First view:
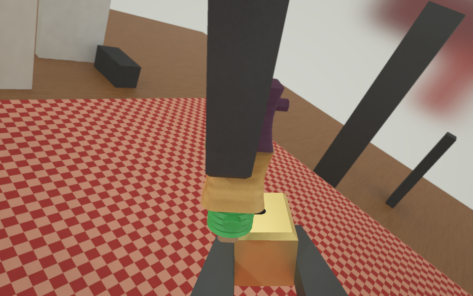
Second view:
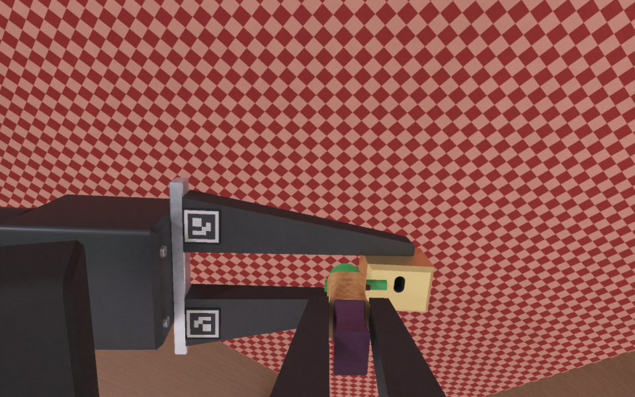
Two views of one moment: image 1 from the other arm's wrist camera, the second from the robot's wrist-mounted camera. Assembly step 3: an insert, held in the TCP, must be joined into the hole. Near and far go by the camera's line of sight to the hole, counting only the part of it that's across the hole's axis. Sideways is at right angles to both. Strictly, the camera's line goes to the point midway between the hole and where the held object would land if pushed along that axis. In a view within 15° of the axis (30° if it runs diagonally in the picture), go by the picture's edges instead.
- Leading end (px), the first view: (228, 238)
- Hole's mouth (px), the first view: (256, 210)
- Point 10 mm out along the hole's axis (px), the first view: (256, 190)
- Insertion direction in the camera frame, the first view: [0.00, 0.91, 0.40]
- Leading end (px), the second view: (344, 269)
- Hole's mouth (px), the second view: (399, 284)
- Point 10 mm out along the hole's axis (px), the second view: (404, 295)
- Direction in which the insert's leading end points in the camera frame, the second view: [0.01, -0.36, 0.93]
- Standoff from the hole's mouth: 9 mm
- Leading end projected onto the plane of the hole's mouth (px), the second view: (342, 260)
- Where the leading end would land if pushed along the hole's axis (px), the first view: (228, 260)
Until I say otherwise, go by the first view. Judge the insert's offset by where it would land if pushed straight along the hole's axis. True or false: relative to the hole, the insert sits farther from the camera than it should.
False
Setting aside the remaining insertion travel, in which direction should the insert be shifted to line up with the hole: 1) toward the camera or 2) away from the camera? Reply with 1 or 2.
2
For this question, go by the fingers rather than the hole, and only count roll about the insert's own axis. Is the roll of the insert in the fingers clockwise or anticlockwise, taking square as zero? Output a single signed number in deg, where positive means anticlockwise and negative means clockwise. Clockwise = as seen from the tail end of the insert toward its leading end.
0.0
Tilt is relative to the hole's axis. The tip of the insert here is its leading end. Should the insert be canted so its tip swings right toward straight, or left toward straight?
Right
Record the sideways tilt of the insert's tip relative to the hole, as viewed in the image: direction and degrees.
Left, 5.9°
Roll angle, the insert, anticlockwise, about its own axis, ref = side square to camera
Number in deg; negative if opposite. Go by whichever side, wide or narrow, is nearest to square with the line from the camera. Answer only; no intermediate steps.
5.1
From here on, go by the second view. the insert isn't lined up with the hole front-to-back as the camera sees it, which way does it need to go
back, away from the camera
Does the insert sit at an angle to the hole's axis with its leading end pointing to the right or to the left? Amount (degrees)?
4.6° right
